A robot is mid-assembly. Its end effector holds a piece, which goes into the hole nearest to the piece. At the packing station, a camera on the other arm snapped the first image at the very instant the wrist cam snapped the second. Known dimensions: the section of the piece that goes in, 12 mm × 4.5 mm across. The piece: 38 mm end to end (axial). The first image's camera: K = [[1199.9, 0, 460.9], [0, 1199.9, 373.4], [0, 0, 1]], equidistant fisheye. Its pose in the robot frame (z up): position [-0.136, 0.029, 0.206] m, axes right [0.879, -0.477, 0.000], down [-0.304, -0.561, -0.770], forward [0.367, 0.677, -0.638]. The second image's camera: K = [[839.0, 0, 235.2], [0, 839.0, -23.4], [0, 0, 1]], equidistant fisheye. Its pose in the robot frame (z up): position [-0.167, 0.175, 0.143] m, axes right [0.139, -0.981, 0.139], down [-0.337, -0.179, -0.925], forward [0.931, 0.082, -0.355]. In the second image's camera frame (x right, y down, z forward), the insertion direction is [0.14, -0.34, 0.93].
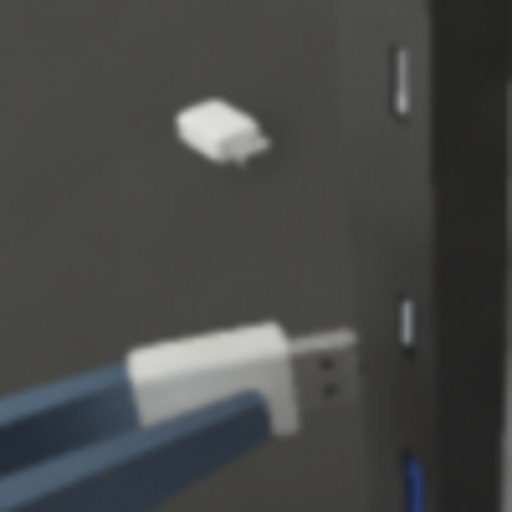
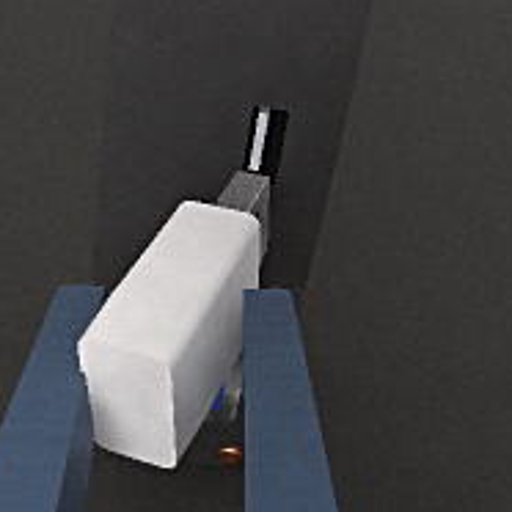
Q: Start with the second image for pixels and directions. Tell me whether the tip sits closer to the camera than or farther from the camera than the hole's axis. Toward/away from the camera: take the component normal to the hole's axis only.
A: farther
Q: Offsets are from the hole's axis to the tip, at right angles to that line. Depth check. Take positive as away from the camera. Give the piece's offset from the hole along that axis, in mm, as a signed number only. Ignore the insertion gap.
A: +4
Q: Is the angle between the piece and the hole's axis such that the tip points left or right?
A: right
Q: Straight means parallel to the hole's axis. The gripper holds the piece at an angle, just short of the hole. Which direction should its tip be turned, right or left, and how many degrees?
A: Left, 12 degrees
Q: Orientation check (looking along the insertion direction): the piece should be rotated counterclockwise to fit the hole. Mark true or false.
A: False
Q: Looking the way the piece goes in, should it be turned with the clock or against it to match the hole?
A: With it
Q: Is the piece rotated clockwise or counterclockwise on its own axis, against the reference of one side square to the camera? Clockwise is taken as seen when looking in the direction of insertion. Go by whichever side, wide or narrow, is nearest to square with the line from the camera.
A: counterclockwise
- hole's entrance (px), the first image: [406, 327]
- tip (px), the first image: [358, 364]
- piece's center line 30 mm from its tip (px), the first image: [185, 397]
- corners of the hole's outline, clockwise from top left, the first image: [398, 290], [412, 305], [414, 364], [401, 348]
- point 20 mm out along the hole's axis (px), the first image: [299, 362]
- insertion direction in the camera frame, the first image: [0.88, -0.30, 0.37]
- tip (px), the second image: [252, 210]
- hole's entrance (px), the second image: [264, 146]
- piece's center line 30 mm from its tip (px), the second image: [160, 357]
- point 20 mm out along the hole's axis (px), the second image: [246, 231]
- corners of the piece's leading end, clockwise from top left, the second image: [237, 169], [270, 176], [267, 249], [236, 243]
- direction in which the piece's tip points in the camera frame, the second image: [0.34, -0.30, 0.89]
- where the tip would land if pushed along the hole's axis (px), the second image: [261, 172]
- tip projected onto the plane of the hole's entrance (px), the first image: [407, 348]
